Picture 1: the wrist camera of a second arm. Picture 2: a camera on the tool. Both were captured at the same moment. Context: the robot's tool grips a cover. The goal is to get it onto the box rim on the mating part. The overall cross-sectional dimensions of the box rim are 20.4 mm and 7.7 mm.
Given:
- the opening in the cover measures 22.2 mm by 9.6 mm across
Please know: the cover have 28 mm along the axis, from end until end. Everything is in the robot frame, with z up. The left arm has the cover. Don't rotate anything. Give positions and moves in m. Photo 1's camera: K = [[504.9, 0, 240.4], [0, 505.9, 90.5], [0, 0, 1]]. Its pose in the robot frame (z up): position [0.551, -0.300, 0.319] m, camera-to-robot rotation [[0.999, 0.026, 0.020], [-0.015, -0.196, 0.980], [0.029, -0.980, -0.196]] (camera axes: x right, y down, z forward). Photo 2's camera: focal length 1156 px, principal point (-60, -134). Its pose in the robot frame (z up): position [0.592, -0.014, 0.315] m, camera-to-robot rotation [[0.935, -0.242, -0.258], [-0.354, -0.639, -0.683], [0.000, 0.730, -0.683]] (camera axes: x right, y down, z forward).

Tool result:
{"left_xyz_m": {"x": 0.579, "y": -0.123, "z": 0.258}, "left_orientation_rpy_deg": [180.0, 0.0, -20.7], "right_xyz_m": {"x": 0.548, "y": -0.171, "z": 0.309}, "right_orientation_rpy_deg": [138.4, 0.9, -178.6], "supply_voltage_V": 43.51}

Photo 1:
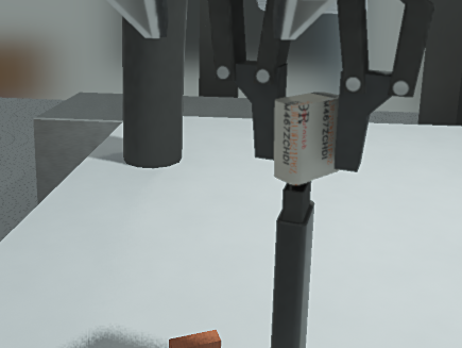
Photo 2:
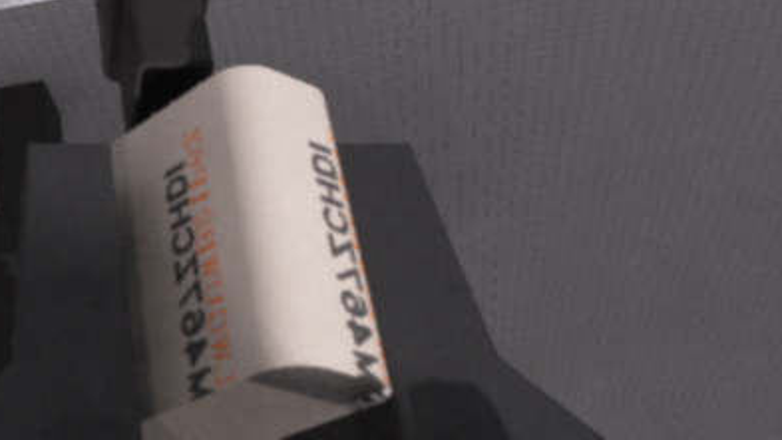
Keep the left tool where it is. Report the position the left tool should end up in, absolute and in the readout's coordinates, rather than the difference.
{"x": 0.579, "y": -0.123, "z": 0.258}

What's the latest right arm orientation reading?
[138.4, 0.9, -178.6]

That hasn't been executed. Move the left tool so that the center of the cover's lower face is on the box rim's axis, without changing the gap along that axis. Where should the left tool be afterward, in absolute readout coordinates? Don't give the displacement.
{"x": 0.576, "y": -0.124, "z": 0.258}
